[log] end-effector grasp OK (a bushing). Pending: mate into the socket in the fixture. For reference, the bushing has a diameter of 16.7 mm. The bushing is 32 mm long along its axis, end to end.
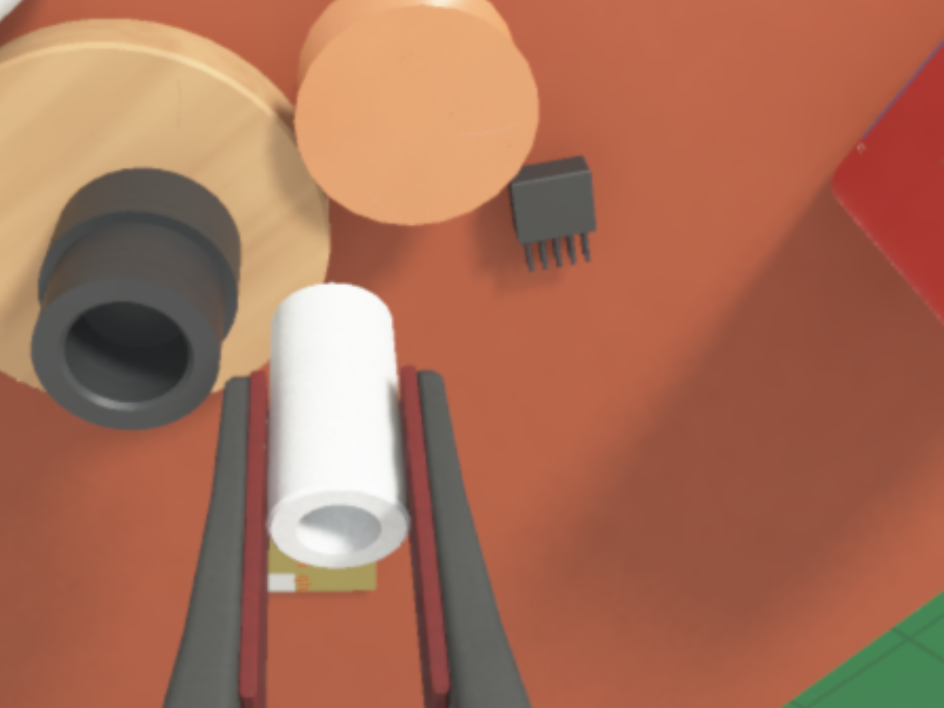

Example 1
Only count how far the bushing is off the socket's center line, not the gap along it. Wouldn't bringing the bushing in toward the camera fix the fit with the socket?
No
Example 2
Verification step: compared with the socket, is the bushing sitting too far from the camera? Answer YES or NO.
NO
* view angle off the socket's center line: 38°
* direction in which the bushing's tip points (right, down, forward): [0.00, -0.63, 0.78]
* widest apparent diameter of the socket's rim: 126 px
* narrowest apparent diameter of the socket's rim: 99 px
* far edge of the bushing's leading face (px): [324, 367]
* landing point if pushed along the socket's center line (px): [329, 295]
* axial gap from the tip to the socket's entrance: 7.6 mm
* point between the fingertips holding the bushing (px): [334, 399]
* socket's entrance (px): [125, 357]
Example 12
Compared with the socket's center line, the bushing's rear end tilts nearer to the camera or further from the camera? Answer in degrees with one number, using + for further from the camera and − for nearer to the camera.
10
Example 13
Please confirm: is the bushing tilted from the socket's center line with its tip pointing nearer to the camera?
yes
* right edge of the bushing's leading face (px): [391, 331]
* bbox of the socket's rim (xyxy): [63, 306, 188, 406]
